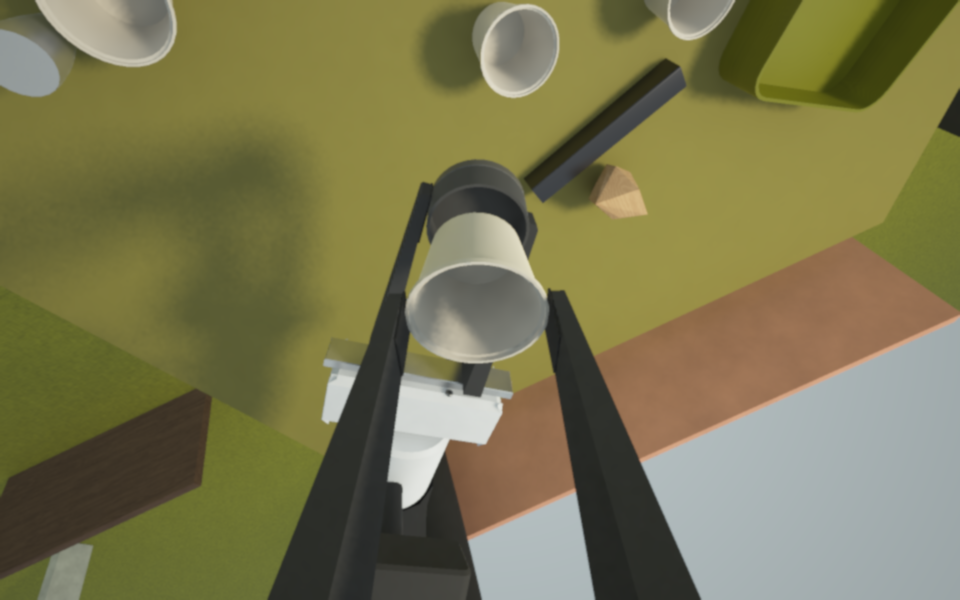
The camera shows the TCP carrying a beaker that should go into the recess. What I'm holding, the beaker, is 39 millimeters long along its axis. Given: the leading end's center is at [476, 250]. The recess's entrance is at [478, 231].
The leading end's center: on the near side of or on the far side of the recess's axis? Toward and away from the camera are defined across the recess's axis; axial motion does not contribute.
near side

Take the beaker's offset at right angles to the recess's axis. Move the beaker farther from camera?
Yes

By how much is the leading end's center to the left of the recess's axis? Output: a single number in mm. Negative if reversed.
+1.1

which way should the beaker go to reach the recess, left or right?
right
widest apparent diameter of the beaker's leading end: 88 px
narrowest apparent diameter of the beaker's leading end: 71 px
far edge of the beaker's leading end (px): [476, 284]
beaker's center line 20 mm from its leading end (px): [476, 282]
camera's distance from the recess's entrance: 19.5 cm
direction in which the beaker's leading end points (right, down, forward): [-0.02, -0.69, 0.73]
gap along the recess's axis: 18.4 mm
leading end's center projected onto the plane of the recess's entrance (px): [475, 225]
